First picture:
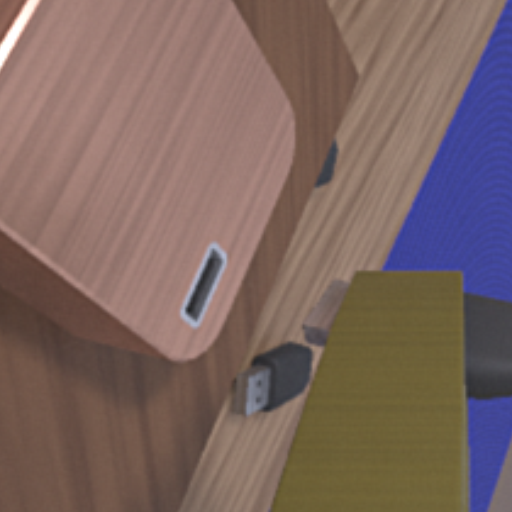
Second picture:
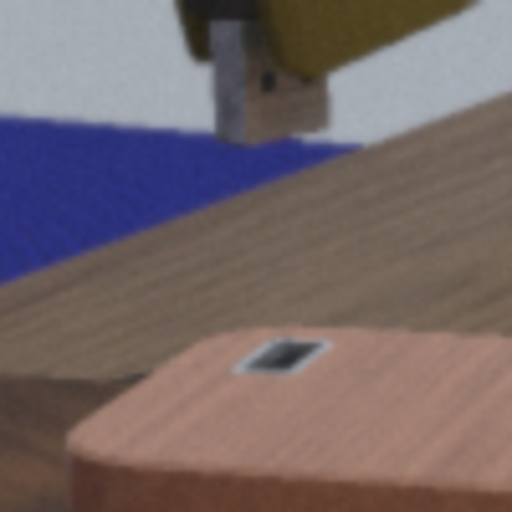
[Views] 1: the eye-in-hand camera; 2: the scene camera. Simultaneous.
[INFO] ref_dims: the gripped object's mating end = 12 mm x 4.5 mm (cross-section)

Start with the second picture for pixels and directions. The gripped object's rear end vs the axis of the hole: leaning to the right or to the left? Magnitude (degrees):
0.0°
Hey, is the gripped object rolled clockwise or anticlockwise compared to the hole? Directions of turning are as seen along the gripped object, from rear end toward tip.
Clockwise
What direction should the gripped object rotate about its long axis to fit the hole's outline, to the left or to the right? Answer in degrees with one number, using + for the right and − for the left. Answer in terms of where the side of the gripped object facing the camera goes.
+24.9
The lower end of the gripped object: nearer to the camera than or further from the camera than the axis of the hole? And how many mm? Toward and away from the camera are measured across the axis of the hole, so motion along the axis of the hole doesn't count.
0.1 mm nearer
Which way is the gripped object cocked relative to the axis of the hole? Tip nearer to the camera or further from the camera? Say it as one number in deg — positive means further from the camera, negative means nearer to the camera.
0.0
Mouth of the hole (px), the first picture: (204, 285)
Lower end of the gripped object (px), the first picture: (319, 310)
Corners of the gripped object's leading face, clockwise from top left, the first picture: (333, 277), (337, 297), (305, 344), (300, 323)
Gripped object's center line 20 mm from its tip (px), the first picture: (432, 335)
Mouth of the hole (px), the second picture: (282, 356)
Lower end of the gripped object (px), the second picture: (273, 135)
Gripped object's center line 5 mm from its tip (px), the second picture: (271, 83)
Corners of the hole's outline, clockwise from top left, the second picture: (240, 370), (279, 341), (324, 343), (286, 373)
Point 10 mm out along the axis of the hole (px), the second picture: (278, 257)
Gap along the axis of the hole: 21.9 mm
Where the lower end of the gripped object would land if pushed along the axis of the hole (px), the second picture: (283, 357)
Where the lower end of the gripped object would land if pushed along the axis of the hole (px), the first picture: (204, 284)
